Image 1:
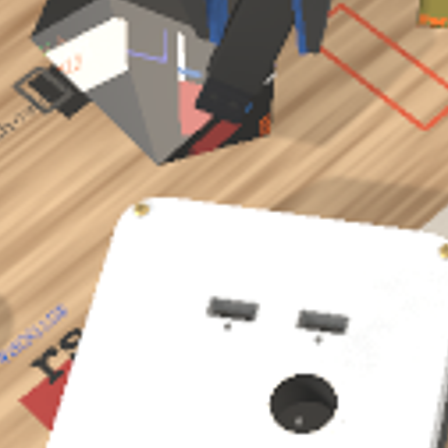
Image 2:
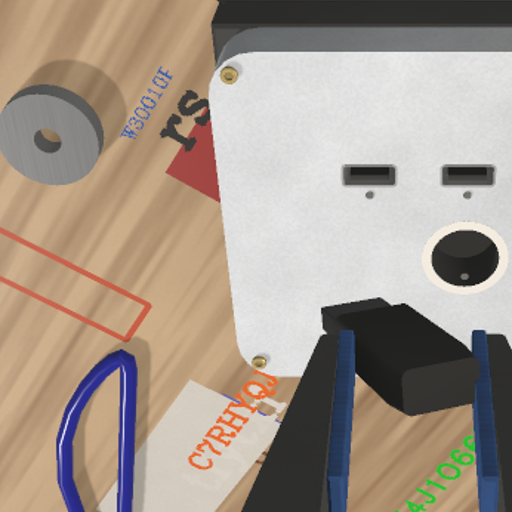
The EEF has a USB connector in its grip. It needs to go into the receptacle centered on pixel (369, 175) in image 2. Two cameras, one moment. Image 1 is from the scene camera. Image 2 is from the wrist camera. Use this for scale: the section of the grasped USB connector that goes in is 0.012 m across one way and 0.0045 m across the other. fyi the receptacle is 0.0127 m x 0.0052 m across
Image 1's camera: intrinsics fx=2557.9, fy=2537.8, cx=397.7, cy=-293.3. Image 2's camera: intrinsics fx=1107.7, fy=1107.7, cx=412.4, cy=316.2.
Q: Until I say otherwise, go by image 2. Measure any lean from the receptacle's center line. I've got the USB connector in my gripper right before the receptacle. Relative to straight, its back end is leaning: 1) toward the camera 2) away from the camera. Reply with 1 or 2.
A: 1
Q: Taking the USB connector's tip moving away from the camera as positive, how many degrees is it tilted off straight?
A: 21°
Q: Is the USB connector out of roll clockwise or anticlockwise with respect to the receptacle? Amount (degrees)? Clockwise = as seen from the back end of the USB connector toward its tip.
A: 0 degrees
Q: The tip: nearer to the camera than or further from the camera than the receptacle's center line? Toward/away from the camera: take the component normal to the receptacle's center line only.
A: nearer
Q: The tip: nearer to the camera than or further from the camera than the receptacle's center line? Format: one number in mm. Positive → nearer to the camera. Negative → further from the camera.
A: 11
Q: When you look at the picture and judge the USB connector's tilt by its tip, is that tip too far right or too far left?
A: The tip is too far left.
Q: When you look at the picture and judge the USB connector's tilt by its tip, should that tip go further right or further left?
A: The tip should go further right.
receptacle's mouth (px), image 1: [232, 309]
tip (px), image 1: [217, 112]
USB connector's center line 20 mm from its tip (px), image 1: [246, 52]
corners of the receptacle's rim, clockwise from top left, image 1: [211, 298], [258, 304], [253, 321], [207, 314]
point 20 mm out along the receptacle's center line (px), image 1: [226, 267]
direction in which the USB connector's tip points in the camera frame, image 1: [-0.39, 0.81, 0.44]
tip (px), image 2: [351, 313]
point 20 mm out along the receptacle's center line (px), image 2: [366, 217]
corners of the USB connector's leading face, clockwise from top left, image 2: [320, 307], [380, 296], [382, 319], [322, 329]
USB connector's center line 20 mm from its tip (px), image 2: [389, 343]
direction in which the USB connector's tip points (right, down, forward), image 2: [-0.37, -0.26, 0.89]
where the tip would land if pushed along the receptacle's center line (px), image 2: [365, 136]
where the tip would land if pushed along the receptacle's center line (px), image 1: [239, 275]
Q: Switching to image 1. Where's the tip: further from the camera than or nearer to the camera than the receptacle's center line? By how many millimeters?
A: 10 mm further
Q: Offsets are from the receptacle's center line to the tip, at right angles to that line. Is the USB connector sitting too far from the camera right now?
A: Yes
